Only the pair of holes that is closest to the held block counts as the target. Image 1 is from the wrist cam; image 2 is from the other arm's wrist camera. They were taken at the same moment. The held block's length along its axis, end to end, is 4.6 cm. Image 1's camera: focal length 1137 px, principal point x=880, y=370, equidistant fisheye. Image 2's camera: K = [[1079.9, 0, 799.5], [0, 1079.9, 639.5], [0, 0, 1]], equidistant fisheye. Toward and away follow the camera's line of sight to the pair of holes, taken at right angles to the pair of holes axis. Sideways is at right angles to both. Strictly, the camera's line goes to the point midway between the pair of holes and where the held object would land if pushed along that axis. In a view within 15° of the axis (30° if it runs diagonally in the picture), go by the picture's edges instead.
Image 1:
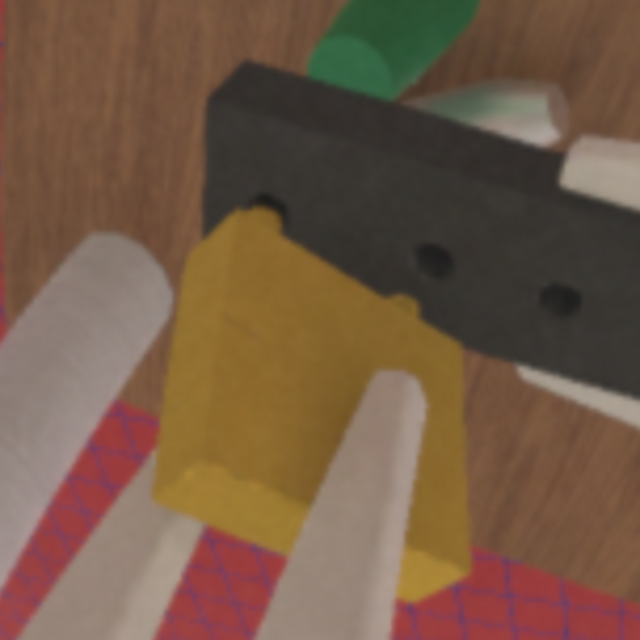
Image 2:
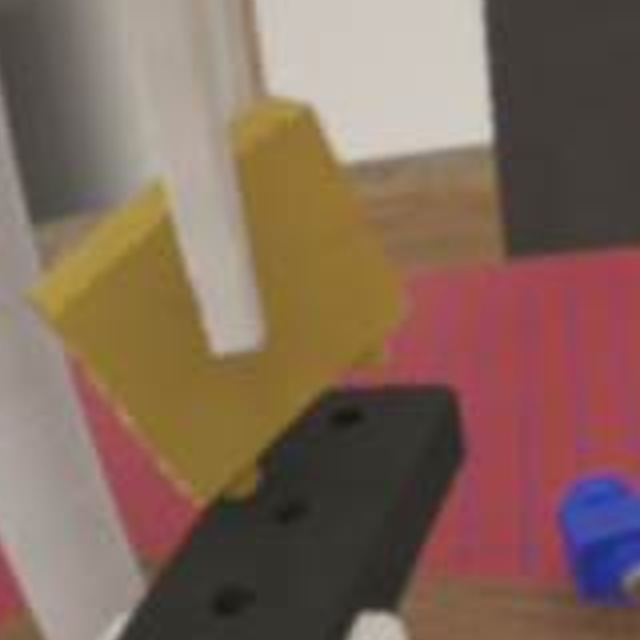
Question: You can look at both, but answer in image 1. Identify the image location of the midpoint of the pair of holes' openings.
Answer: x=348, y=237
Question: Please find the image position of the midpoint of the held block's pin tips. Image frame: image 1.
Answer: x=332, y=264
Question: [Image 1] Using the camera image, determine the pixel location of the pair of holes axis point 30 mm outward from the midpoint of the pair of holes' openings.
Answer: x=273, y=366
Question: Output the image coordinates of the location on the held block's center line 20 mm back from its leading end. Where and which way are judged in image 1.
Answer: x=324, y=373
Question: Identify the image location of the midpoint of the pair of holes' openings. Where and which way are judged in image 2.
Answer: x=319, y=459
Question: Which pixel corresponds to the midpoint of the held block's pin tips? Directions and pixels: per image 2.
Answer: x=309, y=421
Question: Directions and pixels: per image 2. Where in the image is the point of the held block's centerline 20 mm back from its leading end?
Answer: x=249, y=331
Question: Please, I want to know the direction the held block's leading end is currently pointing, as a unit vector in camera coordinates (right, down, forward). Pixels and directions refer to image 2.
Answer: [0.12, 0.51, 0.85]
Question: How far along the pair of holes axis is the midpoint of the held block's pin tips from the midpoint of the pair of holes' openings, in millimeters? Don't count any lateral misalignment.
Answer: 7 mm
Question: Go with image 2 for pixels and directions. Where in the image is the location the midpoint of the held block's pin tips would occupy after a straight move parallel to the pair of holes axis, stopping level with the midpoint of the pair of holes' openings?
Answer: x=318, y=459
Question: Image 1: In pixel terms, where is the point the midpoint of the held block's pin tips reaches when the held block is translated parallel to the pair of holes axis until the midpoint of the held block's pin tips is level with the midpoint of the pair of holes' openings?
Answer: x=348, y=238
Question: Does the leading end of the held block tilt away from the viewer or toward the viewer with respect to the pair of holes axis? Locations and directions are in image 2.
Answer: Away
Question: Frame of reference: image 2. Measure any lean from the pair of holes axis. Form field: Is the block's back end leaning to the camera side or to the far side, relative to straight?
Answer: The back end leans 12.4° to the camera side.
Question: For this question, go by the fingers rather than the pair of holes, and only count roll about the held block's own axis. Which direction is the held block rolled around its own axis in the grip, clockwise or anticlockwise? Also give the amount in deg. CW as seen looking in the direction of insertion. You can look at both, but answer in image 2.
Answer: 29.1° anticlockwise
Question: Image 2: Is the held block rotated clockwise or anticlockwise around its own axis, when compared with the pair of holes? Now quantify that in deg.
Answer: 37.9° clockwise
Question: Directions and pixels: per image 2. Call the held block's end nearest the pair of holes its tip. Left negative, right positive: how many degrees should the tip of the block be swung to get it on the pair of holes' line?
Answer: -15.8°
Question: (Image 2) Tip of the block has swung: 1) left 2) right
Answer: 2
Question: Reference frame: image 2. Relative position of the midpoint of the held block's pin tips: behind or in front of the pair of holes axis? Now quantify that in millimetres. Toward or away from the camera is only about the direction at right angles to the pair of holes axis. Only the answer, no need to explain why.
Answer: 0 mm
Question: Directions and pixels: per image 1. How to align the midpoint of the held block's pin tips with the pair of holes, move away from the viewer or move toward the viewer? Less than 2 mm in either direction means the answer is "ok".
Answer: ok
